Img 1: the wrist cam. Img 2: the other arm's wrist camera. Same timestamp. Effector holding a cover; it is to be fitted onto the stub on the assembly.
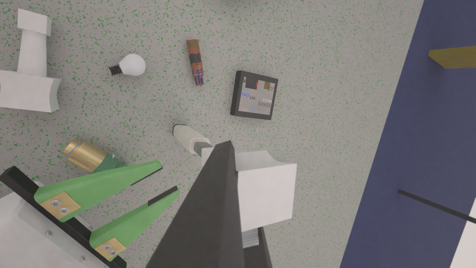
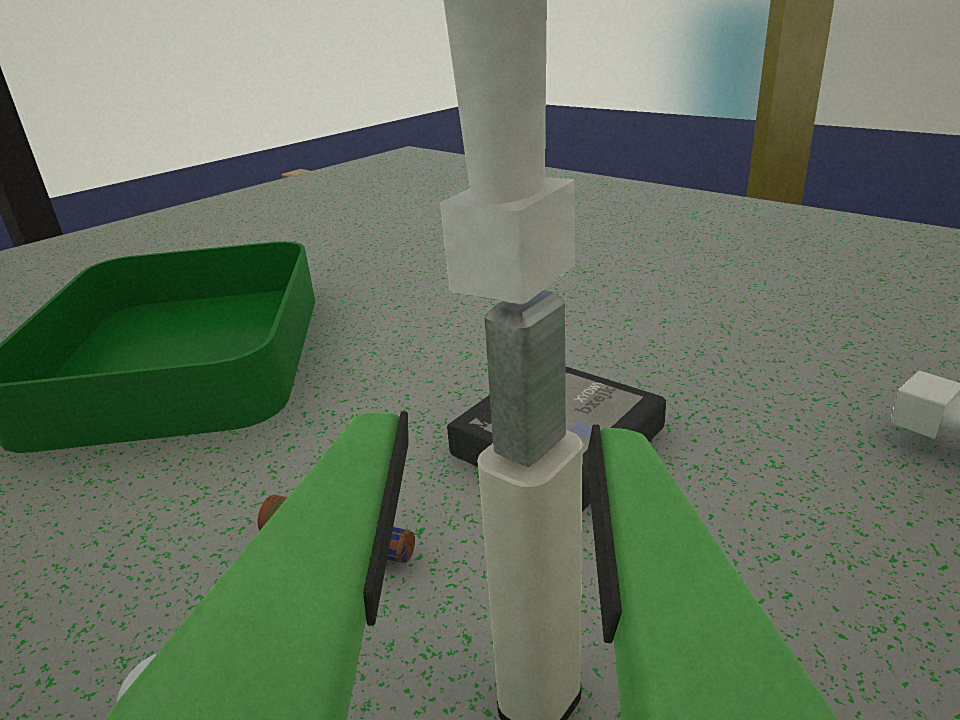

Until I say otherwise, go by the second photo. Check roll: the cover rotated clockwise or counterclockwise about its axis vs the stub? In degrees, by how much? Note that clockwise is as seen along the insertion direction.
Counterclockwise, 6°

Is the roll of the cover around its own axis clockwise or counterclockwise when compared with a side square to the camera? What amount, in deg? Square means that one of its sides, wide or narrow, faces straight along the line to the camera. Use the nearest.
Clockwise, 31°

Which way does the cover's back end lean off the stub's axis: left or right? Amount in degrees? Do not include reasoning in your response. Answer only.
Left, 1°

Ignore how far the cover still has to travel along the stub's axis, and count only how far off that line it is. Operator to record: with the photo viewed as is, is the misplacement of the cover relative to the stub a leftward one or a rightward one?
Leftward

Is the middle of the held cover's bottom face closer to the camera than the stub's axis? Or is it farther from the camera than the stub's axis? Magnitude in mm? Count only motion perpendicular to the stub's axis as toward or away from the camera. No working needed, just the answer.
Closer, 0.5 mm

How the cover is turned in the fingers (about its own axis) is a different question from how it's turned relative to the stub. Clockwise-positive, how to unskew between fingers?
-28°
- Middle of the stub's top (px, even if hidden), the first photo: [211, 155]
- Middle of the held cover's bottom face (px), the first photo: [212, 155]
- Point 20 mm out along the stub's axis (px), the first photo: [220, 162]
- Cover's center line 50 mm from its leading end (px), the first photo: [238, 175]
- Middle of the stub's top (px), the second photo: [524, 298]
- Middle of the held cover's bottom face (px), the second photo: [513, 278]
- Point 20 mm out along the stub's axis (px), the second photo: [520, 190]
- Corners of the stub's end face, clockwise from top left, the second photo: [494, 305], [527, 286], [554, 292], [522, 312]
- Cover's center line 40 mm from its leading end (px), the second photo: [498, 32]
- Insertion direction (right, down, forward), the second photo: [0.07, 0.87, 0.48]
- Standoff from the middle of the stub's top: 4.3 mm
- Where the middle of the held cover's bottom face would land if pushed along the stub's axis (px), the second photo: [514, 300]
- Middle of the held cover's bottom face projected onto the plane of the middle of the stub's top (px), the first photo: [210, 154]
